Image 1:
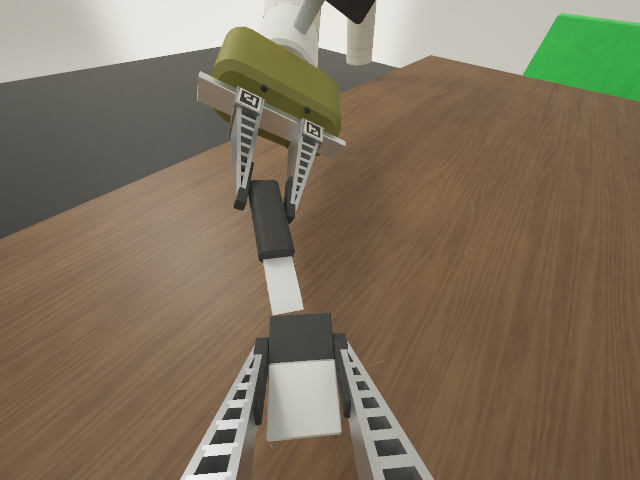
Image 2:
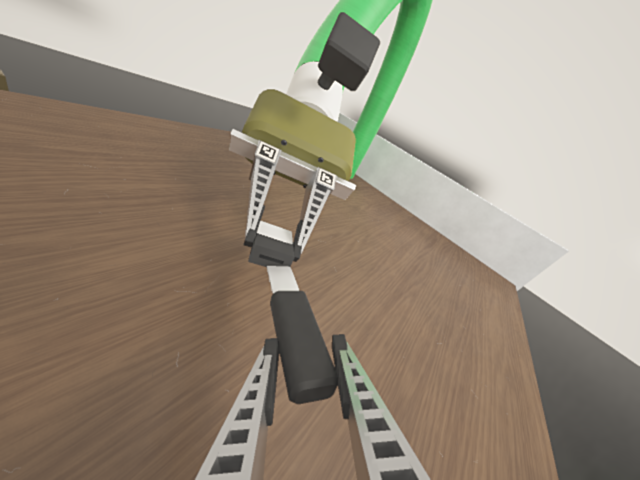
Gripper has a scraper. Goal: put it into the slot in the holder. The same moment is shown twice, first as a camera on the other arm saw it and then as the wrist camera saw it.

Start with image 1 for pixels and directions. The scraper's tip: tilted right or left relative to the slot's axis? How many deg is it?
right, 11 deg
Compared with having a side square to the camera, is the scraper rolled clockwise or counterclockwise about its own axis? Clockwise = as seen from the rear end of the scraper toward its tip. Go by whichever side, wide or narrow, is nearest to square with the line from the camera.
counterclockwise
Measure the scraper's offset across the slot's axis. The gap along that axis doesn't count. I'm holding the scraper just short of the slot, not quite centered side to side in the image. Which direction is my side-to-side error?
Leftward.
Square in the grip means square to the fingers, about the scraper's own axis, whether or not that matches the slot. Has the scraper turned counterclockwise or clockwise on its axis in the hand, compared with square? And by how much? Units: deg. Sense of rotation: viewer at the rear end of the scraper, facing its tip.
clockwise, 15 deg
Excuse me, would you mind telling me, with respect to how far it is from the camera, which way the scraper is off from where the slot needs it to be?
Too far from the camera
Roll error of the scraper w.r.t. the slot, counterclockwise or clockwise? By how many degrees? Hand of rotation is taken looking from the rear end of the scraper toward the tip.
counterclockwise, 10 deg
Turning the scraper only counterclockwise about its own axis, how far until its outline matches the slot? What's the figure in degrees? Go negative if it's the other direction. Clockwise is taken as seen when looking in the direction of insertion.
-10
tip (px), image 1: (288, 312)
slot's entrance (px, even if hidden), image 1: (300, 317)
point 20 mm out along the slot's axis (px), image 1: (299, 280)
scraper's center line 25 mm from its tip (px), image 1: (279, 269)
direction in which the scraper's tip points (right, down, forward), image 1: [0.26, 0.85, -0.45]
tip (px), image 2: (278, 266)
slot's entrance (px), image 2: (271, 259)
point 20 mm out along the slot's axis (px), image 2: (270, 274)
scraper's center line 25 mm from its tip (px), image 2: (285, 289)
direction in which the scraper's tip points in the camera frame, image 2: [-0.30, -0.51, 0.81]
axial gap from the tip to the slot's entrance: 3.5 mm
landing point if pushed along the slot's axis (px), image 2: (278, 264)
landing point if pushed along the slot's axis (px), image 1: (288, 319)
